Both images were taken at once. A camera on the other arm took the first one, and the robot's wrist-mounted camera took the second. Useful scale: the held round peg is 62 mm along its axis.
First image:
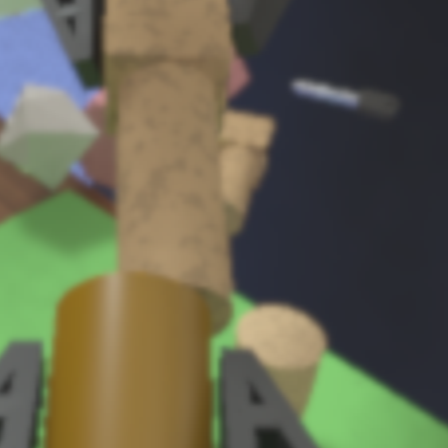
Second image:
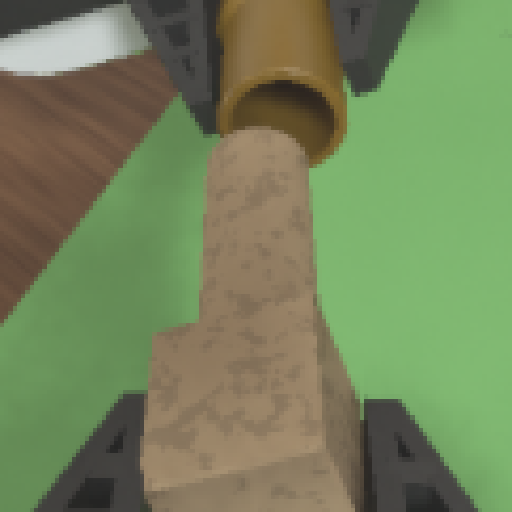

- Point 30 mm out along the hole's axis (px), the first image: [138, 140]
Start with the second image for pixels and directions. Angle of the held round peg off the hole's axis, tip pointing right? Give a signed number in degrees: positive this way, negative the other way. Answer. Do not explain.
-1
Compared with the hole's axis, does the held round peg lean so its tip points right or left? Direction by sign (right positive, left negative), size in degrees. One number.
-1
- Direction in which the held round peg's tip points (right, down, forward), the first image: [0.00, 0.68, -0.74]
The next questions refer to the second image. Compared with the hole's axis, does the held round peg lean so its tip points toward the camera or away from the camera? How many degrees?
Away, 2°
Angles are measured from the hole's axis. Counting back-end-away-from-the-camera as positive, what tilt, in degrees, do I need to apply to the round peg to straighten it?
2 degrees
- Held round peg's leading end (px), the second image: [257, 169]
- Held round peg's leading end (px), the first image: [175, 316]
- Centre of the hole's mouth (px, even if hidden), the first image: [132, 315]
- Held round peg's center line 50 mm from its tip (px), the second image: [260, 435]
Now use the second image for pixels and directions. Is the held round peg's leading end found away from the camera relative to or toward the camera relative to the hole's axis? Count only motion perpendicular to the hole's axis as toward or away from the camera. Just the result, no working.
Away
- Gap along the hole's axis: 0.0032 m
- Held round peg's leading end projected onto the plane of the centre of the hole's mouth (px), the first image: [175, 337]
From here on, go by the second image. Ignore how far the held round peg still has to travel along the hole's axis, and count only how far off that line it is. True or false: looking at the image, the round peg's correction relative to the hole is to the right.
True
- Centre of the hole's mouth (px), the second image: [282, 124]
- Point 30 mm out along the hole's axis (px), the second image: [282, 262]
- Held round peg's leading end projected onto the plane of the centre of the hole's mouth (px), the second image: [258, 156]
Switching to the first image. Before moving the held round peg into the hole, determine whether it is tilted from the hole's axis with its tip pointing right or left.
Right
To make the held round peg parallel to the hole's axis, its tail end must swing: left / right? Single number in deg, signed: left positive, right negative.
-2
